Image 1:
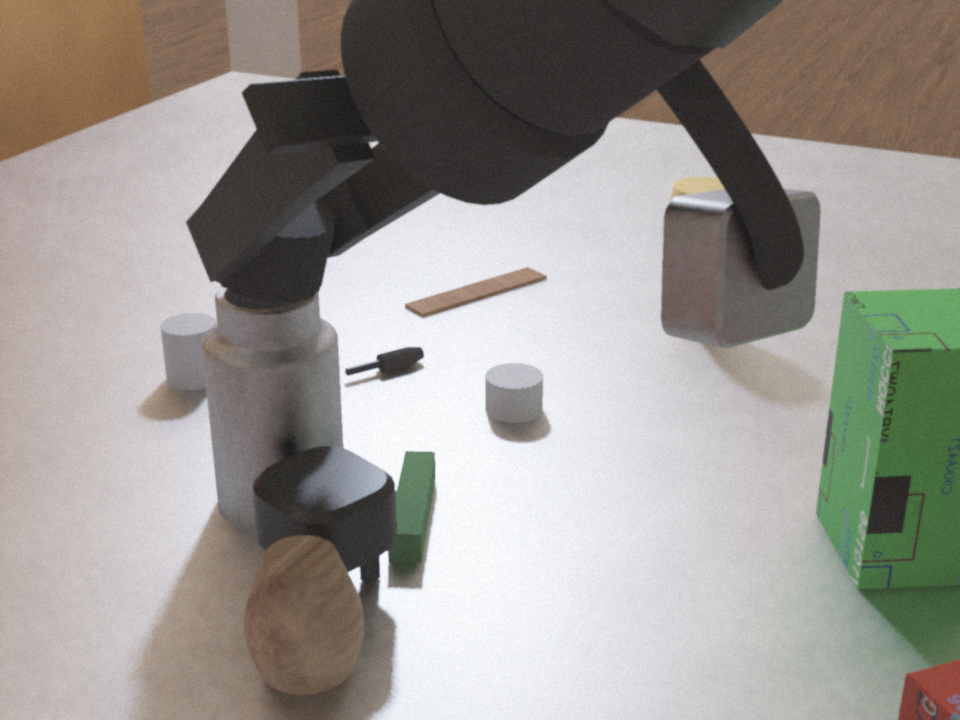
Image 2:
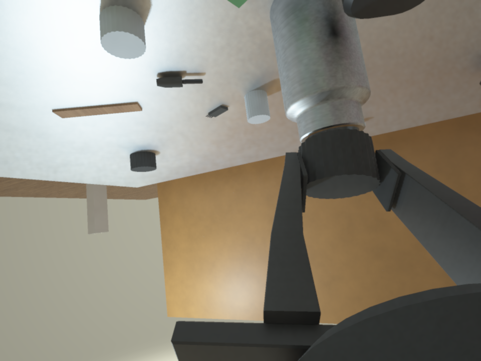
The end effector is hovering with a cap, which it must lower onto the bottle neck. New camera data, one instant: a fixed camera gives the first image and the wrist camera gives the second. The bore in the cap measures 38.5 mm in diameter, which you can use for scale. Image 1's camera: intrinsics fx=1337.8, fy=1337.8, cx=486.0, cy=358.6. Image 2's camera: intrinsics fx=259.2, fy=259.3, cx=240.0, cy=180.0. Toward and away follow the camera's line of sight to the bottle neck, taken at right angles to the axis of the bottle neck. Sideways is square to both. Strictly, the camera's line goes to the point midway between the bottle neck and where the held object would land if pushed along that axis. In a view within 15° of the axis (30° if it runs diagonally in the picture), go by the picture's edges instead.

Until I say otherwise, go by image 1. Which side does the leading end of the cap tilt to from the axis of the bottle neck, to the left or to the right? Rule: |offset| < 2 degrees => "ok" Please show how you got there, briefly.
Leading end at [265, 273]
10 mm back along its center line: [269, 249]
If it were straight, that would be at [263, 247]
The difference has a component of 6.3 px to the right
At about 2.81 px/mm, that's 6.3 / 2.81 = 2.2 mm
Its tail end leans asin(2.2 / 10) = 13° that way, so its leading end points to the left
Final answer: left

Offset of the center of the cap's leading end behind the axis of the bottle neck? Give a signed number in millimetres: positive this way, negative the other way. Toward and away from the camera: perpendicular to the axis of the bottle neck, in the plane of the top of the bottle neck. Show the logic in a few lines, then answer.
Image 1: leading end at [265, 273], bottle neck at [266, 292]
Image 2: leading end at [333, 147], bottle neck at [331, 135]
Let g be the gap along the axis, d the offset away from image 1's camera, and s the offset to the right in image 1
s ≈ -0.2 mm
In image 1 it looks 6.8 mm out along the axis: 0.92 g + 0.39 d = 6.8
In image 2 it looks -0.1 mm across the axis (right is positive): -0.8 d - 0.6 s = -0.1
Solving: g = 7.3 mm, d = 0.3 mm
Final answer: 0.3

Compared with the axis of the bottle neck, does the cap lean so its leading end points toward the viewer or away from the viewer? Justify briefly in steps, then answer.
If it were straight, the cap would be seen about 68° from end-on
It's seen about 62° from end-on
Its tail end leans 68 - 62 = 6° toward the viewer, so its leading end points away from the viewer
Final answer: away
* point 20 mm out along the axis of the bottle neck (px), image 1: [263, 241]
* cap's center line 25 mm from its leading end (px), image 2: [338, 186]
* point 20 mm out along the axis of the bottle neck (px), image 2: [337, 167]
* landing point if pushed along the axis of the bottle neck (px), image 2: [331, 135]
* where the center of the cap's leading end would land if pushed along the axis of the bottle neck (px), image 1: [266, 292]
